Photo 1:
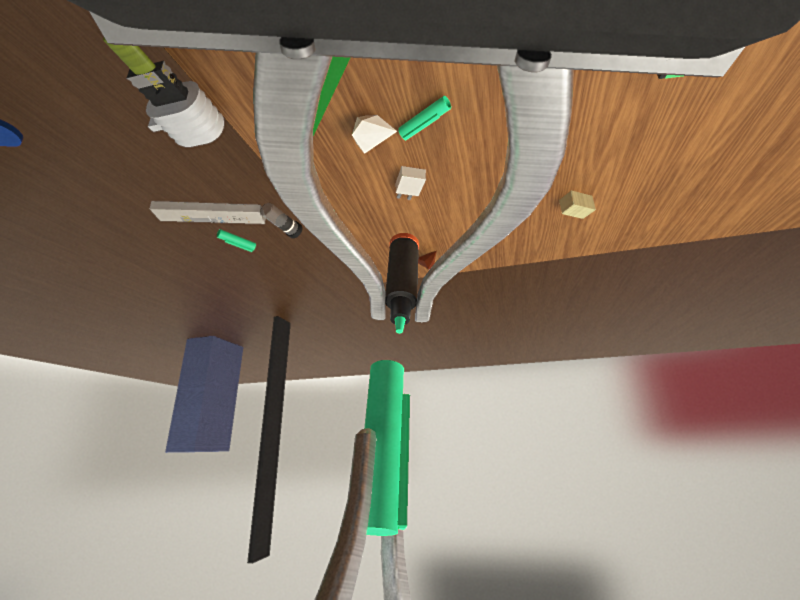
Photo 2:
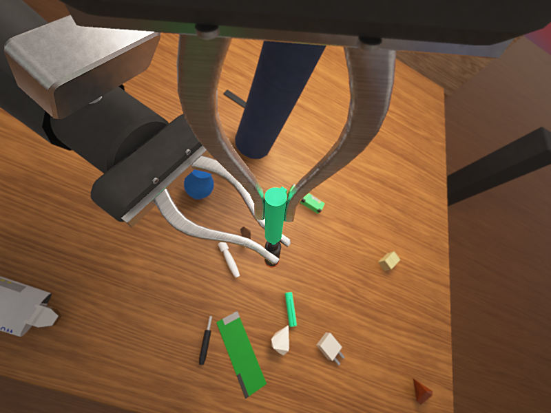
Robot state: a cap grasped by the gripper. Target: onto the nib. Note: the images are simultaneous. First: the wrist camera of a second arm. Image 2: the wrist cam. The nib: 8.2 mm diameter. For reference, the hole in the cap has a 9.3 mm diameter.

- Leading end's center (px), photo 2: [273, 235]
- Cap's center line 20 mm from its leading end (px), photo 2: [274, 221]
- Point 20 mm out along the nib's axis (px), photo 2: [274, 227]

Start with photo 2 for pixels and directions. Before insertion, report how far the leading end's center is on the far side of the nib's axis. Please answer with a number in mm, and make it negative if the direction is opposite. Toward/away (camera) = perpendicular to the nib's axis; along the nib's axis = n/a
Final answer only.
-3.6

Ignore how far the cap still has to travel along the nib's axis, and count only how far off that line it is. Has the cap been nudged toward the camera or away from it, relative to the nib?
Toward it
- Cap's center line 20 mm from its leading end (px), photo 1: [383, 425]
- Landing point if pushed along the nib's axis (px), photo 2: [272, 243]
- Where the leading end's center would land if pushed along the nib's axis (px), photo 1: [389, 332]
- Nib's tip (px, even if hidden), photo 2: [273, 239]
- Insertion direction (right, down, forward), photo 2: [-0.04, 0.50, 0.86]
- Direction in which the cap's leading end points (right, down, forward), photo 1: [0.04, -0.76, 0.65]
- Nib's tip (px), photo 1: [399, 331]
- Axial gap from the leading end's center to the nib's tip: 14.6 mm

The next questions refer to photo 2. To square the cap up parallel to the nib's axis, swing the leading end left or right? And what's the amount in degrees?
0°
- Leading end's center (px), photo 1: [387, 368]
